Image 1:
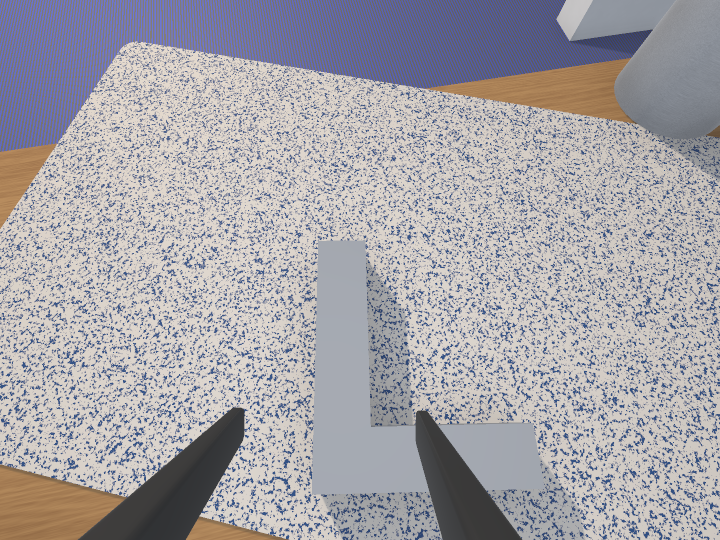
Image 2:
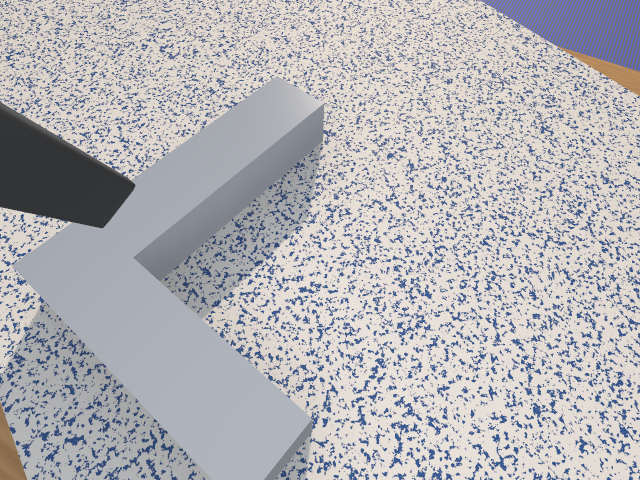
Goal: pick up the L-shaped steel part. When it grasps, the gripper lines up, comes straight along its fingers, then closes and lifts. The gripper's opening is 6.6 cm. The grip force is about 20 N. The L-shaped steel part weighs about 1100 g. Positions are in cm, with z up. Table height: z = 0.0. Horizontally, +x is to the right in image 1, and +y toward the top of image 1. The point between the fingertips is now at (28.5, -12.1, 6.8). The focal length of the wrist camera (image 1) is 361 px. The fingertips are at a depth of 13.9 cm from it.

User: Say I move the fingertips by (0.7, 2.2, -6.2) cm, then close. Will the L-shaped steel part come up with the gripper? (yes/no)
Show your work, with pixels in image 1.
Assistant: Open fingertips: (291, 378) and (408, 380)
Their height above the table: 0.6 cm
Way in: clear.
The fingers overlap it by 2.2 cm from their tips.
Width at the pads: 2.8 cm
Once gripped, the pads press on it head-on.
Weight: about 1100 g
Center of mass: (381, 390)
The pads can hold that.
Answer: yes
